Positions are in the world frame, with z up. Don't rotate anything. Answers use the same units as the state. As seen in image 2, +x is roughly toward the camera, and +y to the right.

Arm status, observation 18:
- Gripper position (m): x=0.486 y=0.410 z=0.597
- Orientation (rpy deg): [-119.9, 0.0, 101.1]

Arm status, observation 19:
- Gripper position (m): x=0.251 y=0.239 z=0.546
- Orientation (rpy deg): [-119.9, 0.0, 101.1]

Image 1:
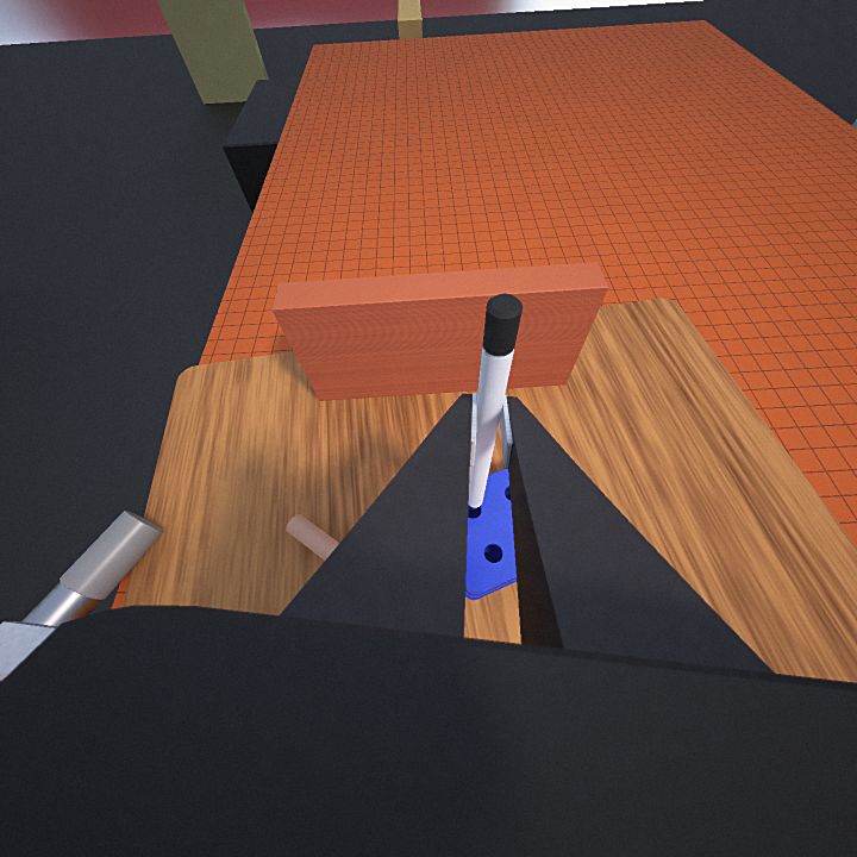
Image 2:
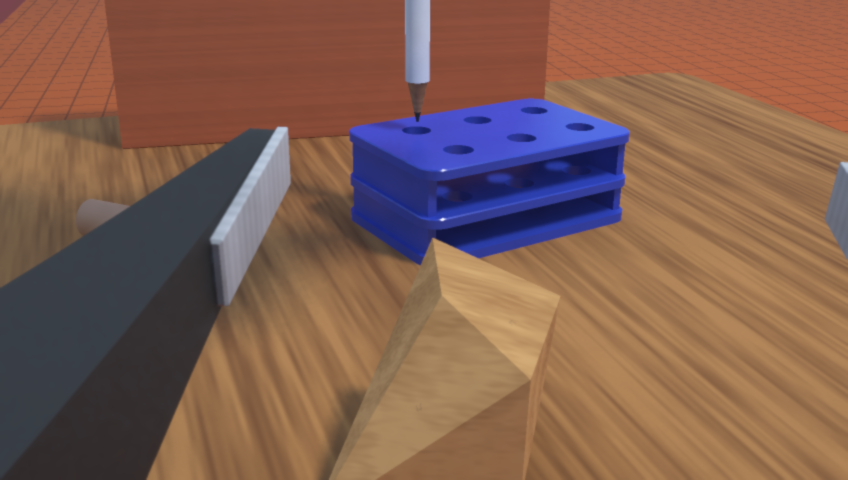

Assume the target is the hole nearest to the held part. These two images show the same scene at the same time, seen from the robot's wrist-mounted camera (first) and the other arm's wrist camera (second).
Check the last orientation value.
[-119.9, 0.0, 101.1]

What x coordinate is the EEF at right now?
0.251
